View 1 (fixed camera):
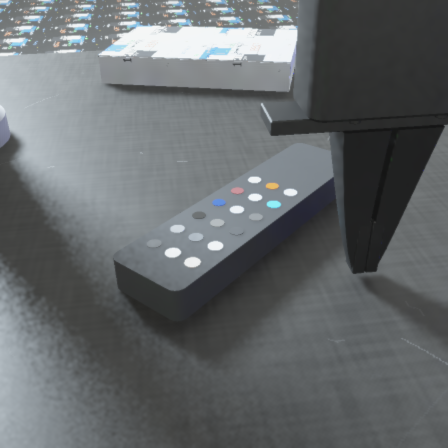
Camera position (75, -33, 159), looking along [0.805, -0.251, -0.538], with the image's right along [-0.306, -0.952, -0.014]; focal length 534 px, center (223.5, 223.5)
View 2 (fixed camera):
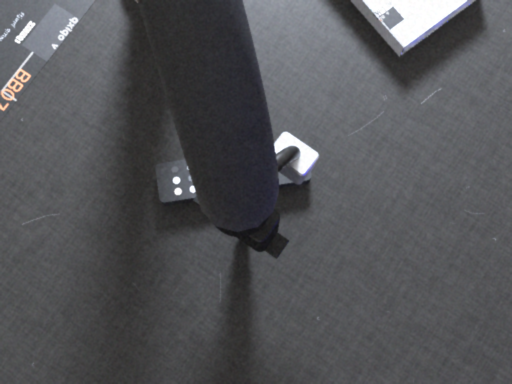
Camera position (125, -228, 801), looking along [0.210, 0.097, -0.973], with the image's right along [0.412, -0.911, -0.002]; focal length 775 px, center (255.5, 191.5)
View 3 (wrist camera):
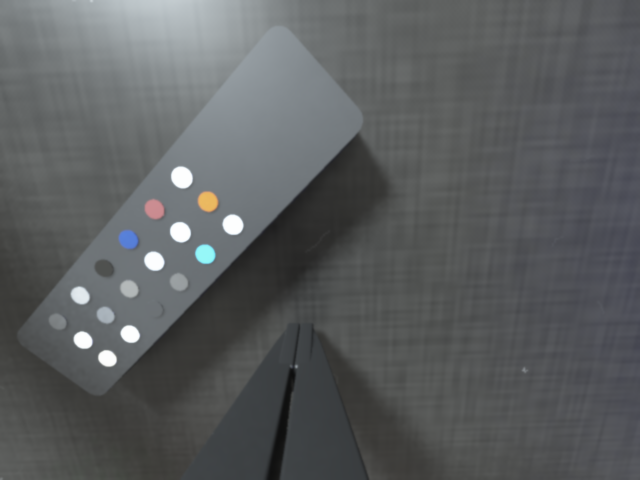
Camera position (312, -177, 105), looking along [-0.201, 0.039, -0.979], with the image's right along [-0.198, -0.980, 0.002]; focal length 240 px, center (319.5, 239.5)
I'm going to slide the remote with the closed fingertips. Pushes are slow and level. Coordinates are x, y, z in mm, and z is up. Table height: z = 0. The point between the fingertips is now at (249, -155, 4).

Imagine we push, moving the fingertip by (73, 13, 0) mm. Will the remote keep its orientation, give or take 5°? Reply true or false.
false

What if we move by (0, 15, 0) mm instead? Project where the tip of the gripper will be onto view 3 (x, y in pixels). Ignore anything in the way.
(268, 338)

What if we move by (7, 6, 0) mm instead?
(284, 322)
